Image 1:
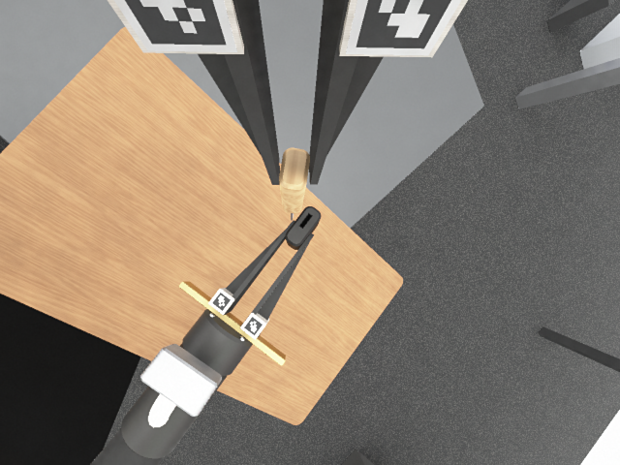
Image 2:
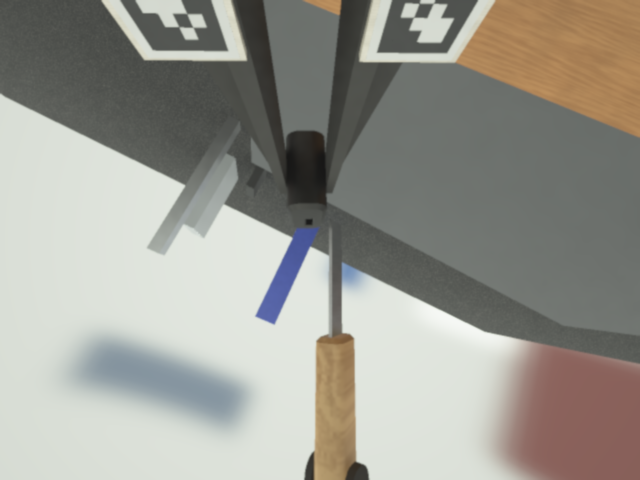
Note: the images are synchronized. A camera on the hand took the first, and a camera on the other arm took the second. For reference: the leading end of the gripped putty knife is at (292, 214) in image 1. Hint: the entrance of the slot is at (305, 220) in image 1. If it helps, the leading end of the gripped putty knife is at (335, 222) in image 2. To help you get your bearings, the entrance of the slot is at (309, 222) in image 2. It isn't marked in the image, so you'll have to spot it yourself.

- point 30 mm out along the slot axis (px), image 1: (307, 213)
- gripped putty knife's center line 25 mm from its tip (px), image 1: (292, 208)
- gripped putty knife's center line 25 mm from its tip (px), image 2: (335, 270)
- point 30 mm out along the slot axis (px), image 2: (310, 280)
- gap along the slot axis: 0.6 mm
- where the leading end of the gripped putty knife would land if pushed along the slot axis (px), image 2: (335, 220)
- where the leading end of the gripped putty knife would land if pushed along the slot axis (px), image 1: (292, 214)
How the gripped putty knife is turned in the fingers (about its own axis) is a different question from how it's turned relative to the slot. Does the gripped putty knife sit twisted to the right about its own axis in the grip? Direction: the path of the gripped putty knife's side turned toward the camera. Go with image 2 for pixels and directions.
yes
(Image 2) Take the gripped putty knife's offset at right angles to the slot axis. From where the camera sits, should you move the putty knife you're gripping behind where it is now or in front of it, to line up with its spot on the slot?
Behind
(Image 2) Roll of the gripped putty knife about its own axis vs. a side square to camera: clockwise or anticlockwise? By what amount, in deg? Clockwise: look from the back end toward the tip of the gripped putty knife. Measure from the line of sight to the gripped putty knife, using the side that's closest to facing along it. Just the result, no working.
23 degrees anticlockwise
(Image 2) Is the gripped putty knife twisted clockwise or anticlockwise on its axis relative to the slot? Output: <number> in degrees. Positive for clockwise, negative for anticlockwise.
-28
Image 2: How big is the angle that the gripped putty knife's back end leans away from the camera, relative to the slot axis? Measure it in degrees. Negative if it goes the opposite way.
-1
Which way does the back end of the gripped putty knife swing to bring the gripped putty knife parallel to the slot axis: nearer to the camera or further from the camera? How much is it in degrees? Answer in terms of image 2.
1 degree further
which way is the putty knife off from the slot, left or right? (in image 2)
right
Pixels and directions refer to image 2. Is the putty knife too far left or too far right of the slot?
right
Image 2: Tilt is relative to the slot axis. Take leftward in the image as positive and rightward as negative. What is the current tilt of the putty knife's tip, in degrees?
-2°
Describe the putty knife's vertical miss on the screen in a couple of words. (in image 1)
Too far up
